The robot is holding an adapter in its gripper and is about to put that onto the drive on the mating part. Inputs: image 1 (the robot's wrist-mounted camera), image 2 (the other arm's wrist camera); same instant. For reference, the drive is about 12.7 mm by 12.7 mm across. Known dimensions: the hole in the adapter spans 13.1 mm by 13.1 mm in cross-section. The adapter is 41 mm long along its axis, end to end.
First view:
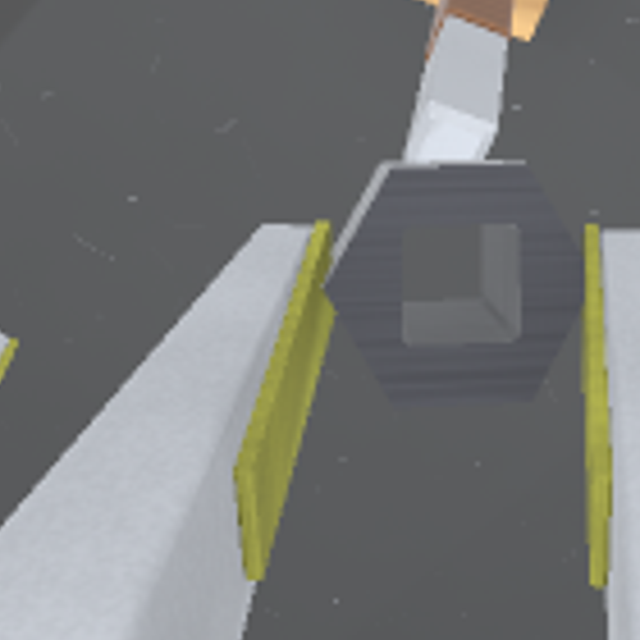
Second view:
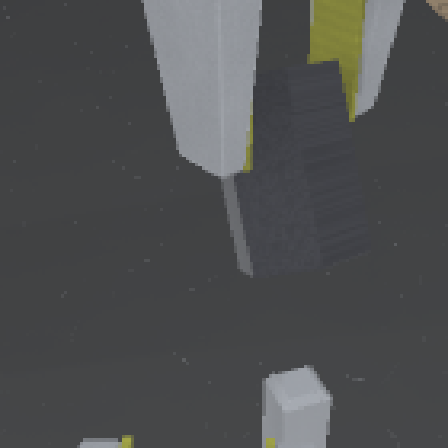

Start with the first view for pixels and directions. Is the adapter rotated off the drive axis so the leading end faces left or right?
left
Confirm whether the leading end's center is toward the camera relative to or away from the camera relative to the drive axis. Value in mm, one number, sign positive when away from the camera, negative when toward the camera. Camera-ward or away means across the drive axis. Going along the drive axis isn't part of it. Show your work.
The first view: leading end at (436, 254), drive at (449, 149)
The second view: leading end at (304, 261), drive at (298, 382)
Let g be the gap along the axis, d the offset away from the first view's camera, and s the offset to the right in the first view
s ≈ 0.9 mm
In the first view it looks 15.0 mm out along the axis: 0.49 g + 0.87 d = 15.0
In the second view it looks 26.6 mm out along the axis: 0.72 g - 0.53 d + 0.44 s = 26.6
Solving: g = 34.7 mm, d = -2.3 mm
So: -2.3
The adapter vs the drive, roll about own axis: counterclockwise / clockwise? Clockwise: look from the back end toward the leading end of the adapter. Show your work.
Across its leading end, its midline runs from (334, 257) to (536, 251)
Matched to the drive, that would run from (341, 218) to (529, 289)
So it's rolled about 22° counterclockwise
So: counterclockwise
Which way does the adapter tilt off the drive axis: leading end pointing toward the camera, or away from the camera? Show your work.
Leading end at (436, 254)
30 mm back along its center line: (453, 275)
If it were straight, that would be at (413, 391)
The difference has a component of 100.6 px toward the camera
At about 6.78 px/mm, that's 100.6 / 6.78 = 14.8 mm
Its back end leans asin(14.8 / 30) = 30° that way, so its leading end points away from the camera
So: away
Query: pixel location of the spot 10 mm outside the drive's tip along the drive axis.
(443, 179)
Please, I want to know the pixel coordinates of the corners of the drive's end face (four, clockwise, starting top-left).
(431, 112), (489, 135), (466, 185), (408, 163)
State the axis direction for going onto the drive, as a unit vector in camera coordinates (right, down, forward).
[0.02, -0.42, 0.91]
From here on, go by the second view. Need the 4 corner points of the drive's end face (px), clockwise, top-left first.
(269, 373), (308, 363), (327, 391), (287, 402)
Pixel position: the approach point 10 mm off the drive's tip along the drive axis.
(300, 351)
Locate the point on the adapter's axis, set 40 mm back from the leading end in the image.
(269, 76)
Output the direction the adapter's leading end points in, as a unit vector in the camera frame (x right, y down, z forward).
[0.20, 0.96, 0.21]
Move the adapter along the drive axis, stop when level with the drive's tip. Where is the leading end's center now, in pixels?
(295, 375)
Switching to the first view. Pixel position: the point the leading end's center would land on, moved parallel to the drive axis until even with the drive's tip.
(456, 139)
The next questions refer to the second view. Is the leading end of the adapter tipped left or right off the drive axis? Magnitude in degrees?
right, 15°
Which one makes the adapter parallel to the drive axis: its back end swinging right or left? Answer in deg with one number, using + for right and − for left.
15
